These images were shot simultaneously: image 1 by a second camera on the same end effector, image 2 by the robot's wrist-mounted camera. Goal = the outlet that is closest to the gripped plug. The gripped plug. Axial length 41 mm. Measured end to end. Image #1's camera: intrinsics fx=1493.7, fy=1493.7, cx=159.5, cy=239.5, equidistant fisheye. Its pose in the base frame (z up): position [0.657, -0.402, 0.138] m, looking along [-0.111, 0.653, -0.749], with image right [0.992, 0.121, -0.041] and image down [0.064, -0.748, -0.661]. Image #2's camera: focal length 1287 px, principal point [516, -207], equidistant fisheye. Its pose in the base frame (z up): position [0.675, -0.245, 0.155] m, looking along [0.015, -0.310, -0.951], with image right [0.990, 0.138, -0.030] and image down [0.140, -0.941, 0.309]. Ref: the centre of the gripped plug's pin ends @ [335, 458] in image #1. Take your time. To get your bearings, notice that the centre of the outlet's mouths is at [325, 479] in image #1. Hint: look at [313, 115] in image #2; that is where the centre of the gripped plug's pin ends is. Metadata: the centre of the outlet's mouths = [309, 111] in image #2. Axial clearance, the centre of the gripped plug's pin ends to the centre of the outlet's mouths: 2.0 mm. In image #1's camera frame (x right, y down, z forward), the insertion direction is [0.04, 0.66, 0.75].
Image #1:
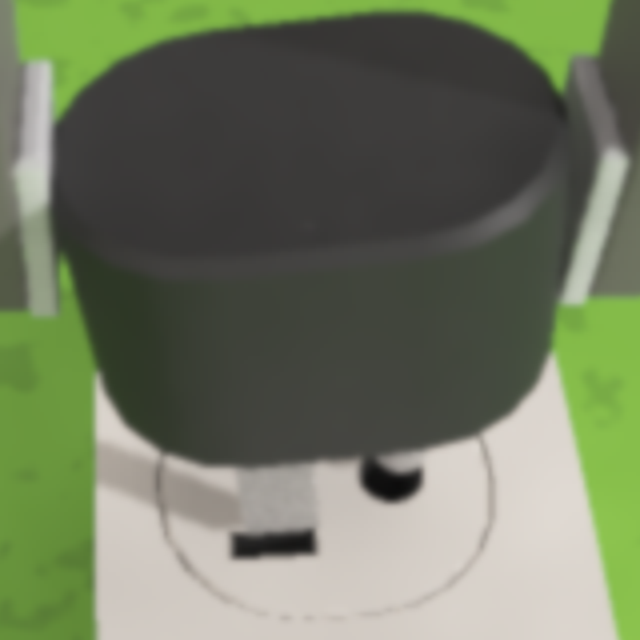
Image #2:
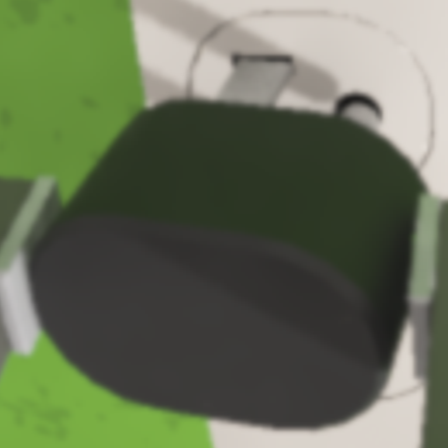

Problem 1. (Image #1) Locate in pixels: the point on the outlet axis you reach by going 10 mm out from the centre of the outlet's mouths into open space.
[331, 415]
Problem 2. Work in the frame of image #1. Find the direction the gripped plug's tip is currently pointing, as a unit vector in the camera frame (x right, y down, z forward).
[0.14, 0.67, 0.73]
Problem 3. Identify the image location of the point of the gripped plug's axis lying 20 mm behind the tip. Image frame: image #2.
[262, 211]
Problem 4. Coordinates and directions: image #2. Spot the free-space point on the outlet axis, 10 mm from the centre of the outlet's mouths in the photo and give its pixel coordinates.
[294, 158]
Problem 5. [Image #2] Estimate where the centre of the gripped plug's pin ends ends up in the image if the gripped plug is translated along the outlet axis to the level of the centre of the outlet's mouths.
[316, 106]
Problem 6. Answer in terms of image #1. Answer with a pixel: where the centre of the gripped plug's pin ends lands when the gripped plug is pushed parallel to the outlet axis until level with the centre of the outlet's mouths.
[334, 471]
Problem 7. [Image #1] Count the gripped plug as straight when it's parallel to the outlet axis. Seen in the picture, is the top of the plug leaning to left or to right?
left
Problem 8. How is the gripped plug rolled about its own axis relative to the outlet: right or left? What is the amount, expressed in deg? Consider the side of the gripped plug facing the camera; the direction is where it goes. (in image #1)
1° left
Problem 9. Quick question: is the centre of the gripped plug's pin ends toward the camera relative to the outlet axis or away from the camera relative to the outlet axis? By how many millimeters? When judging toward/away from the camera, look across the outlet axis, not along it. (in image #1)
0.9 mm away
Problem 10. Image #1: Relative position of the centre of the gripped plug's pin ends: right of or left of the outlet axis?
Right
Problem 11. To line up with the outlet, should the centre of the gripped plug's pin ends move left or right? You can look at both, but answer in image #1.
Left
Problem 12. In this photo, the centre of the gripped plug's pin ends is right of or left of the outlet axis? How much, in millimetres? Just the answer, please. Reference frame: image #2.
0.6 mm right
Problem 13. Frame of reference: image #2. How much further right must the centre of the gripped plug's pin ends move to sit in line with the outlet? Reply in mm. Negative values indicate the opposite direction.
-0.6
